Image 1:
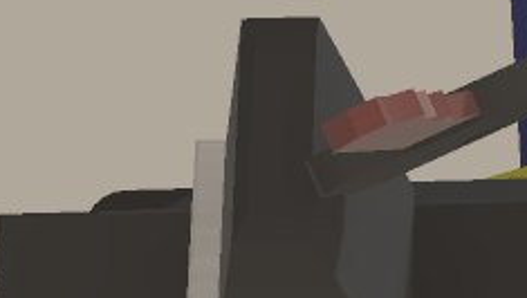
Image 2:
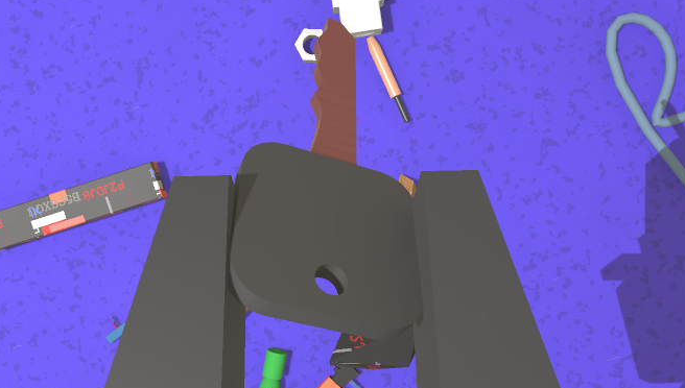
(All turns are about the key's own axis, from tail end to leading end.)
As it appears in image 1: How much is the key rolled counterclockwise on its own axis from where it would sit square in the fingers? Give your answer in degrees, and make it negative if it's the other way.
23
